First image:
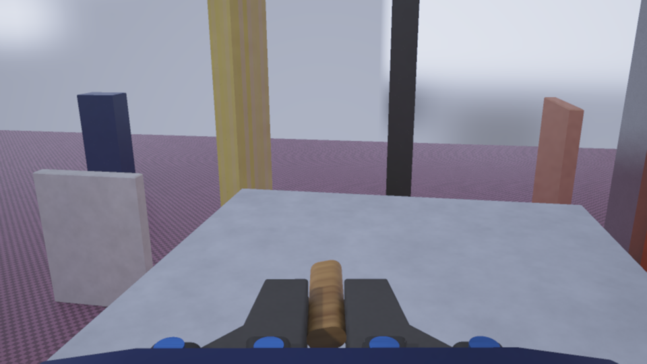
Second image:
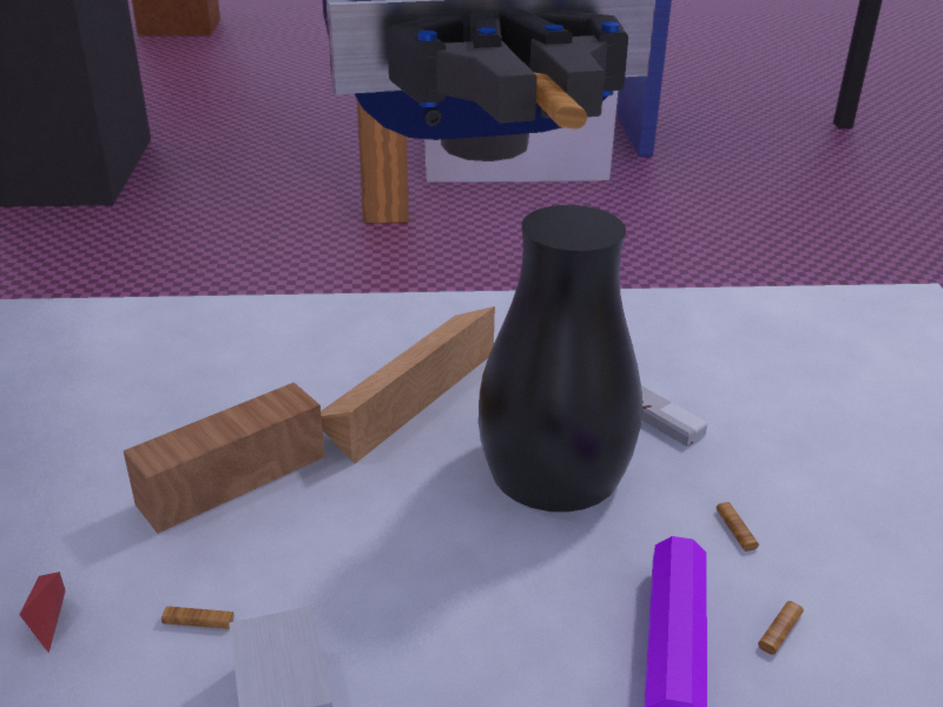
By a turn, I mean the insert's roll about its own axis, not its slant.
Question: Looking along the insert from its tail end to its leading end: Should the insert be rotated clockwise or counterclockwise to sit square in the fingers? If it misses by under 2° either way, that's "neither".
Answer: clockwise

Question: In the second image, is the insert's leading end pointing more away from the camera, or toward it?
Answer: toward

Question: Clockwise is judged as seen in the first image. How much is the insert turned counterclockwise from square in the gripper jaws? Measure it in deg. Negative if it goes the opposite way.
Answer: 11

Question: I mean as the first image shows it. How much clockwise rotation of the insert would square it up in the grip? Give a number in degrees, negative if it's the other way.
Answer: 11

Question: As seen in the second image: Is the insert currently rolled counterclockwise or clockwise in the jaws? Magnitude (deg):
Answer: clockwise, 11°
